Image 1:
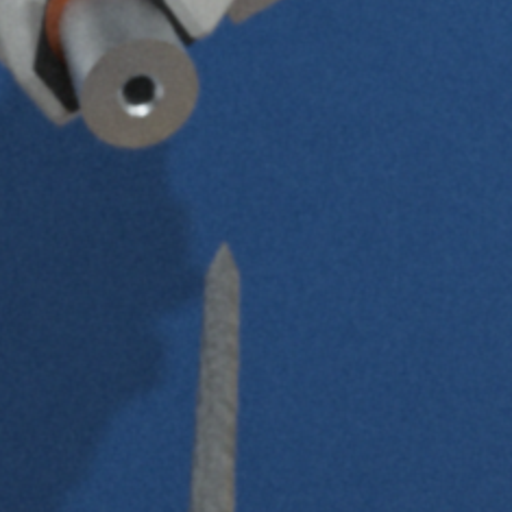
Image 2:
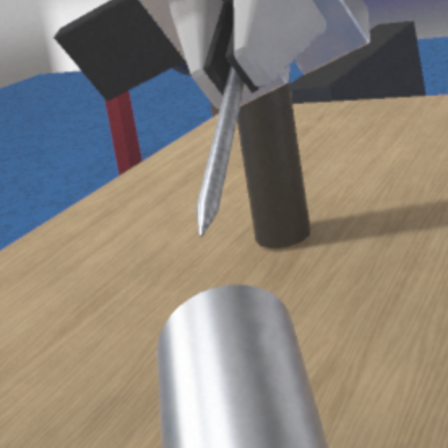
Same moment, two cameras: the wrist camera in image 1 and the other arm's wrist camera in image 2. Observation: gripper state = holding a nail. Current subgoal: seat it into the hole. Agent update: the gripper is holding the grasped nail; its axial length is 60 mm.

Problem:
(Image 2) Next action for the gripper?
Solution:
Swing the nail's tail end 16 degrees to the left and 7 degrees away from the viewer, pivoting on its tip. Move the nail 0.9 mm to the right and 5.5 mm toward the viewer. Then push it straight in.
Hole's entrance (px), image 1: [140, 93]
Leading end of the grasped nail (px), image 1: [224, 245]
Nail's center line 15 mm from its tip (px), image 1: [218, 359]
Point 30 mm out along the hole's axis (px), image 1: [202, 238]
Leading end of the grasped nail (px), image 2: [201, 235]
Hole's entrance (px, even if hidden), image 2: [226, 342]
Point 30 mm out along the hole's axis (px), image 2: [199, 182]
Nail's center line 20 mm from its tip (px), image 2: [222, 143]
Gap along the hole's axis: 25.6 mm
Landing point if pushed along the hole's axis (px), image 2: [224, 385]
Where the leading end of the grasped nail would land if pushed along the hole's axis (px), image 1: [168, 122]
